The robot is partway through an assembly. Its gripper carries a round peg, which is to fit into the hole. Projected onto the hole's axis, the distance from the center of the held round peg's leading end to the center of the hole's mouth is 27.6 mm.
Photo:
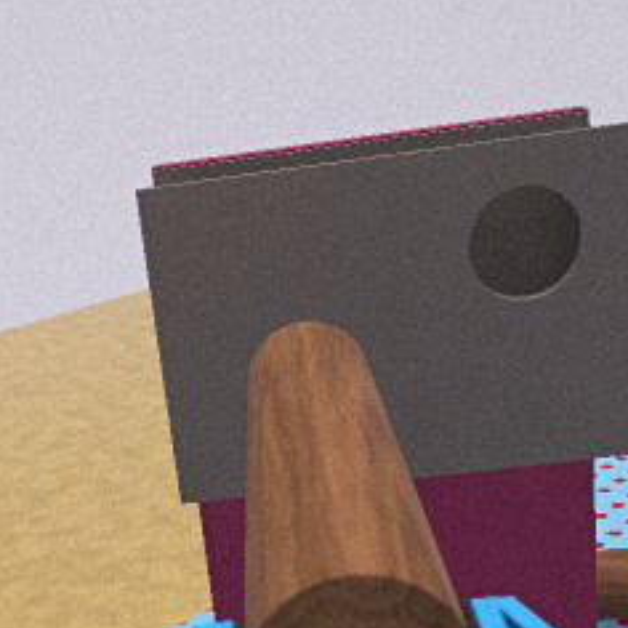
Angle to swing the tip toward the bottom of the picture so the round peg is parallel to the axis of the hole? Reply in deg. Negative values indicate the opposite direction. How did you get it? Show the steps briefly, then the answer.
Tip at (308, 381)
50 mm back along its center line: (324, 474)
If it were straight, that would be at (324, 474)
The difference has a component of 0.0 px toward the top of the picture
At about 7.14 px/mm, that's 0.0 / 7.14 = 0.0 mm
Its rear end leans asin(0.0 / 50) = 0° that way
So: 0

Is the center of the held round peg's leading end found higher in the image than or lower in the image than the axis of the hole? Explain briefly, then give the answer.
Tip at (308, 381), hole at (526, 243)
Gap along the axis ≈ 27.6 mm
Pushed straight in, it lands at (302, 345)
Its miss has a component of 104.6 px toward the bottom of the picture
Scale that way ≈ 5.3 px/mm
Offset = 104.6 / 5.3 = 19.7 mm
So: lower

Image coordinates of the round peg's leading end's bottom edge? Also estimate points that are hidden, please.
(306, 438)

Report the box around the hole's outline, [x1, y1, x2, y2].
[468, 185, 583, 299]

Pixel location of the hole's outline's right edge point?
(583, 243)

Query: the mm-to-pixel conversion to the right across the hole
5.5

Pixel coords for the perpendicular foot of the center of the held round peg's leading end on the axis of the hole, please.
(561, 267)

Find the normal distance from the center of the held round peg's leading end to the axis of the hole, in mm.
45.2
